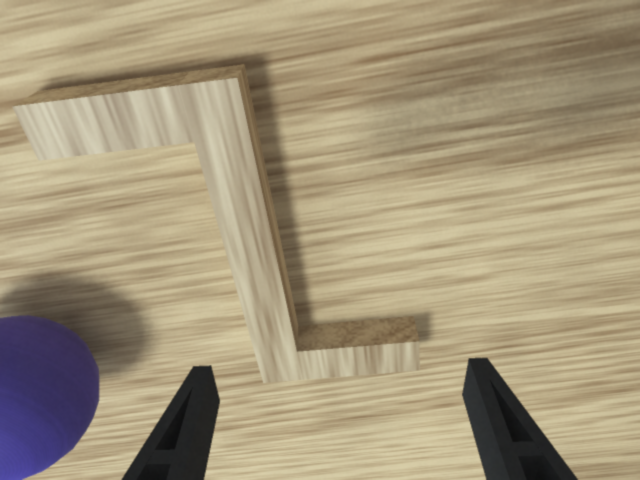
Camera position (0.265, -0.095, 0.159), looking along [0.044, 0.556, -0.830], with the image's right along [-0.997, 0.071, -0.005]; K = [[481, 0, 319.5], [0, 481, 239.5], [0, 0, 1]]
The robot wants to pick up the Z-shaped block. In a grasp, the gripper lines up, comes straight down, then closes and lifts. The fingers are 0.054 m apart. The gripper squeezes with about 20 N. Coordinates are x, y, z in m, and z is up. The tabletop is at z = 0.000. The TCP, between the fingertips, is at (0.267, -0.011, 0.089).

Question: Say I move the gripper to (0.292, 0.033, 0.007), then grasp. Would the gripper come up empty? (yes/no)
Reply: no

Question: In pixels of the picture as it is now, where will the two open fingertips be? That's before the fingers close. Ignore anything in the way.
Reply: (213, 297) and (344, 292)

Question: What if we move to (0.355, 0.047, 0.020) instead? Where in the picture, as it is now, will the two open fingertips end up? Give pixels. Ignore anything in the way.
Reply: (63, 351) and (192, 347)

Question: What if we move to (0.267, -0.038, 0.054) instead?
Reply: (222, 199) and (440, 191)
